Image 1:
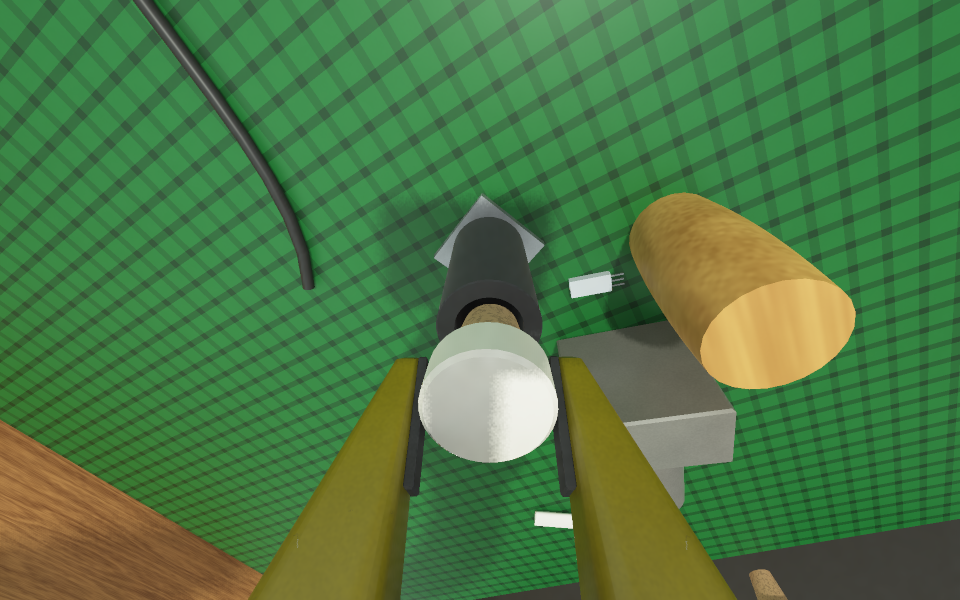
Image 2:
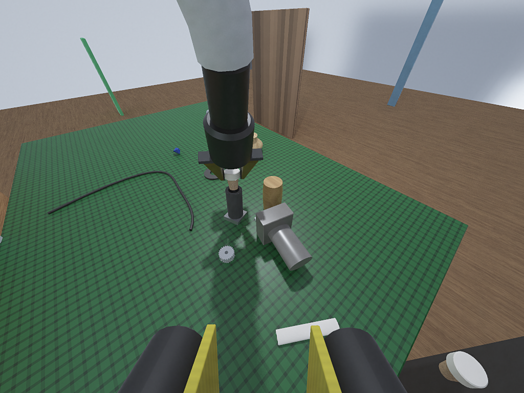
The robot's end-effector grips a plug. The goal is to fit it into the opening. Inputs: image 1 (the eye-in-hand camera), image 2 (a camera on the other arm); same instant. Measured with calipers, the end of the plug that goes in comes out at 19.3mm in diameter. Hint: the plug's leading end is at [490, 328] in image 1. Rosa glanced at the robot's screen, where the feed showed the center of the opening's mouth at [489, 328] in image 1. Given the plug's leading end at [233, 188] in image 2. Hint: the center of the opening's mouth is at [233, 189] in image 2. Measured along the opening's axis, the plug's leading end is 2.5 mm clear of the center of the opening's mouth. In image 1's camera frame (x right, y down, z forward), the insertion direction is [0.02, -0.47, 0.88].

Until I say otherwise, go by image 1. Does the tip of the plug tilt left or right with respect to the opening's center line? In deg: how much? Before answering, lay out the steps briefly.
Tip at [490, 328]
30 mm back along its center line: [488, 397]
If it were straight, that would be at [491, 407]
The difference has a component of 3.5 px left
At about 4.91 px/mm, that's 3.5 / 4.91 = 0.7 mm
Its back end leans asin(0.7 / 30) = 1° that way, so its tip points right
Final answer: Right, 1°
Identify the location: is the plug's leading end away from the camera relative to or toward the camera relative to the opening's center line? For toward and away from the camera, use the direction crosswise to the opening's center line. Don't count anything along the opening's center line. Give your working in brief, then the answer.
Image 1: tip at [490, 328], opening at [489, 328]
Image 2: tip at [233, 188], opening at [233, 189]
Let g be the gap along the axis, d the offset away from image 1's camera, and s the offset to the right in image 1
s ≈ 0.4 mm
In image 1 it looks 0.1 mm out along the axis: 0.53 g + 0.85 d = 0.1
In image 2 it looks 2.8 mm out along the axis: 0.8 g - 0.6 d + 0.02 s = 2.8
Solving: g = 2.4 mm, d = -1.4 mm
Final answer: Toward
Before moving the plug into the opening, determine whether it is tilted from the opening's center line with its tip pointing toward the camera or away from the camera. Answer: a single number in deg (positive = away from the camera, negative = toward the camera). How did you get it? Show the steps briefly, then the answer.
If it were straight, the plug would be seen about 32° from end-on
It's seen about 27° from end-on
Its back end leans 32 - 27 = 5° toward the camera, so its tip points away from the camera
Final answer: 5
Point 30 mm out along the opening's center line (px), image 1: [489, 404]
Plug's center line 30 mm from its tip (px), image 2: [232, 173]
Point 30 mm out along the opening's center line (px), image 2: [232, 175]
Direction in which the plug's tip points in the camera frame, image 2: [0.01, 0.83, 0.56]
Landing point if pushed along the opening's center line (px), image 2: [233, 189]
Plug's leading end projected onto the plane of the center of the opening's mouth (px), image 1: [490, 324]
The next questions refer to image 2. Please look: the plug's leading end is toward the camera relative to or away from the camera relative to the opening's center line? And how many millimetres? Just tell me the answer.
Away, 1.4 mm
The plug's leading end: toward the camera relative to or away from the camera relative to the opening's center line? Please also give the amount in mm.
Away, 1.4 mm
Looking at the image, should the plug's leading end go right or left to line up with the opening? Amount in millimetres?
Left, 0.4 mm
